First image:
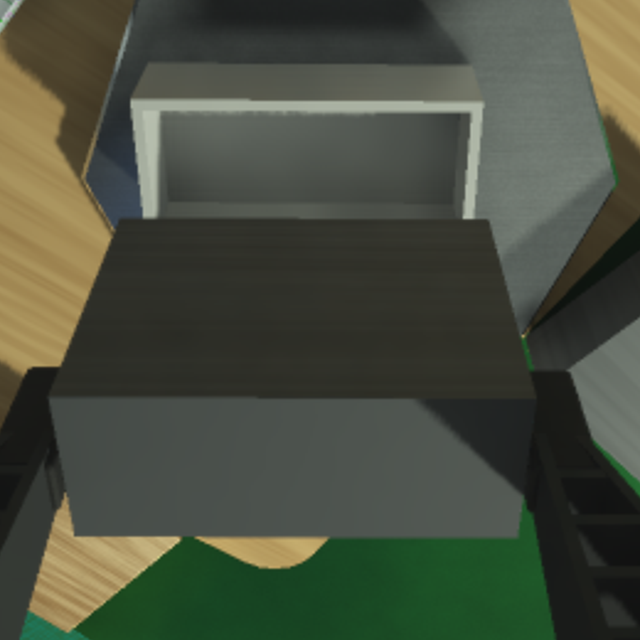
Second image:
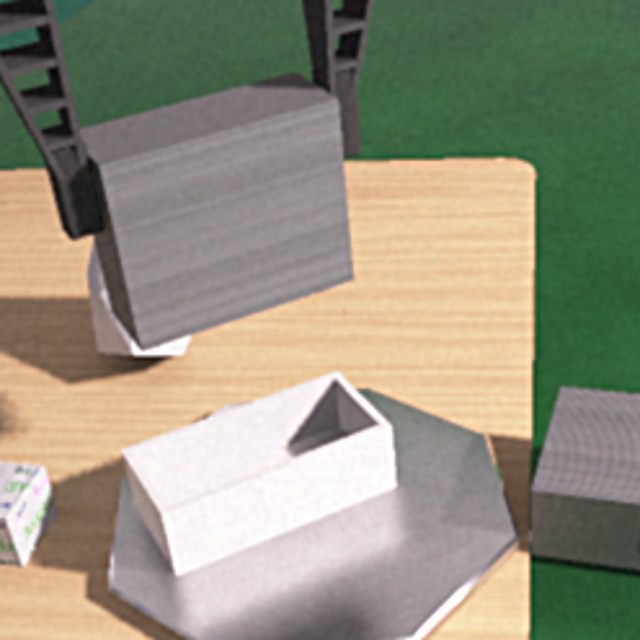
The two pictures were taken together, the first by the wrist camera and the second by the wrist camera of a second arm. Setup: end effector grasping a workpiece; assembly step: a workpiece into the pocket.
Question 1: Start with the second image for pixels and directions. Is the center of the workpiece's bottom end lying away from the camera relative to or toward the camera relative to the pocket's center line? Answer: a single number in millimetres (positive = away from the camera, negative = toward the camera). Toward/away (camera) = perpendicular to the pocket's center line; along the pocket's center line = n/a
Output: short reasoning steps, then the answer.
The second image: leading end at [233, 296], pocket at [255, 438]
The first image: leading end at [305, 281], pocket at [308, 178]
Let g be the gap along the axis, d the offset away from the second image's camera, and s the offset to the right in the second image
s ≈ 0.3 mm
In the second image it looks 36.4 mm out along the axis: 0.8 g + 0.59 d = 36.4
In the first image it looks 16.5 mm out along the axis: 0.41 g - 0.88 d + 0.22 s = 16.5
Solving: g = 44.1 mm, d = 1.9 mm
Answer: 1.9

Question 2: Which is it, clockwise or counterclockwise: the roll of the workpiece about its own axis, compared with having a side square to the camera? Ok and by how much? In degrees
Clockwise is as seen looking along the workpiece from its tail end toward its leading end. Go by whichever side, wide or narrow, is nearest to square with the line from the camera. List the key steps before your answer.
Across its leading end, its midline runs from [126, 331] to [334, 263]
Square to the camera, that would run from [119, 313] to [345, 279]
So it's rolled about 19° counterclockwise
Answer: Counterclockwise, 19°

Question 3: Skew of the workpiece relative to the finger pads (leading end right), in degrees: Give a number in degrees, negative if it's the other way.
0

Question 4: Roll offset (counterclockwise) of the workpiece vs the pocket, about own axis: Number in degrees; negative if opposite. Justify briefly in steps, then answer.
Across its leading end, its midline runs from [126, 331] to [334, 263]
Matched to the pocket, that would run from [126, 331] to [334, 263]
So it's rolled about 0°
Answer: 0
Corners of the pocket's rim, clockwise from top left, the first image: [142, 110], [471, 112], [461, 242], [156, 240]
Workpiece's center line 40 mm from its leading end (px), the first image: [296, 433]
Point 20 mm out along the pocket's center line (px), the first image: [304, 224]
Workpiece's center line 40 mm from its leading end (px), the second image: [209, 146]
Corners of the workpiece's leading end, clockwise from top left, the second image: [111, 312], [315, 246], [354, 280], [141, 352]
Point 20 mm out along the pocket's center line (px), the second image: [245, 378]
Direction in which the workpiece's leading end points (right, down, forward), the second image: [0.08, 0.78, 0.62]
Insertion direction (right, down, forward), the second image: [0.08, 0.78, 0.62]
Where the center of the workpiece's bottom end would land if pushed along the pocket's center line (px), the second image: [256, 433]
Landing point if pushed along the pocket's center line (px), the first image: [312, 170]
